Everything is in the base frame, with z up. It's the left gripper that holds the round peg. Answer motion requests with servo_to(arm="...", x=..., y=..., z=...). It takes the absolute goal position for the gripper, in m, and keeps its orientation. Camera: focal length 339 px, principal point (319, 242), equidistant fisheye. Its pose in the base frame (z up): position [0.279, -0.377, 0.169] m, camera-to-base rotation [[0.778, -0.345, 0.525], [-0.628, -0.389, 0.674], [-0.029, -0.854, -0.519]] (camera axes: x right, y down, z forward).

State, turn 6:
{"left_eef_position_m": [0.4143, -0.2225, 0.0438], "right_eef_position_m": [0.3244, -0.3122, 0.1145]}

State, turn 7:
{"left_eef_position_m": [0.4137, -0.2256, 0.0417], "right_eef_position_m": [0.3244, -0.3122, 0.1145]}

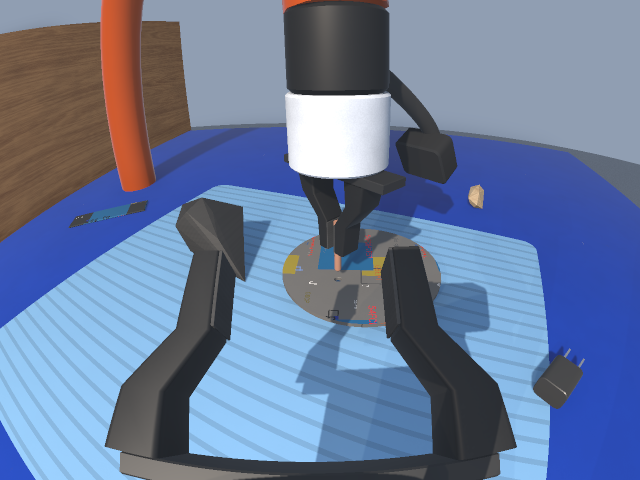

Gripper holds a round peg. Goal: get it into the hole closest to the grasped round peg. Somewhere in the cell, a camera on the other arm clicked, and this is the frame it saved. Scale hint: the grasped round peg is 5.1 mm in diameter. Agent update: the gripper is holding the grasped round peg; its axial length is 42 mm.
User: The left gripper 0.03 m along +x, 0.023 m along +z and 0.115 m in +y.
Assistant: servo_to(arm="left", x=0.4437, y=-0.1106, z=0.0647)
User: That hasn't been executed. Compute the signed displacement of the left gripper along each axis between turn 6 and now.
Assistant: [-0.0006, -0.0031, -0.0021]
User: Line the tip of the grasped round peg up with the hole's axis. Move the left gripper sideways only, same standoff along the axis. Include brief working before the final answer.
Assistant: Now at [0.4137, -0.2256, 0.0417]
Move by [0.0001, 0.0000, 0.0000]
x: 0.4137 + 0.0001 = 0.4138
y: -0.2256 + 0.0000 = -0.2256
z: 0.0417 + 0.0000 = 0.0417
Final answer: servo_to(arm="left", x=0.4138, y=-0.2256, z=0.0417)
